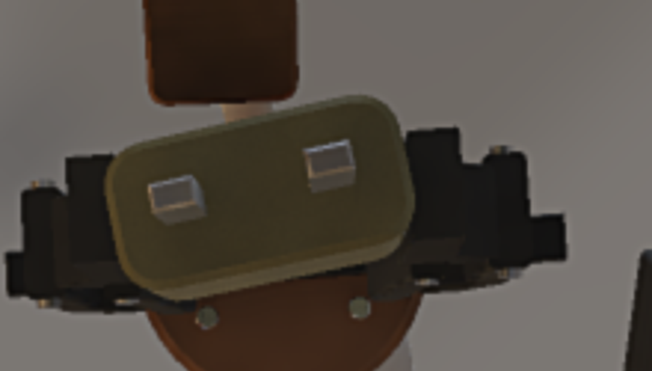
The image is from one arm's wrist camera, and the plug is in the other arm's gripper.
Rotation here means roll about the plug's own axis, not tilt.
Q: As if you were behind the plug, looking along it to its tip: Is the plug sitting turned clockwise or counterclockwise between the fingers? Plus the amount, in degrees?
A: clockwise, 8 degrees

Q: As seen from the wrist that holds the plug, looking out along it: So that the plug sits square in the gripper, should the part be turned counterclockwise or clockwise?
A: counterclockwise

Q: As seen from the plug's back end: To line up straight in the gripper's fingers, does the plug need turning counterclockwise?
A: yes

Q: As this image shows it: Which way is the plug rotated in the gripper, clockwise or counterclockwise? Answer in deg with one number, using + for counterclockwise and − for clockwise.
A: 8
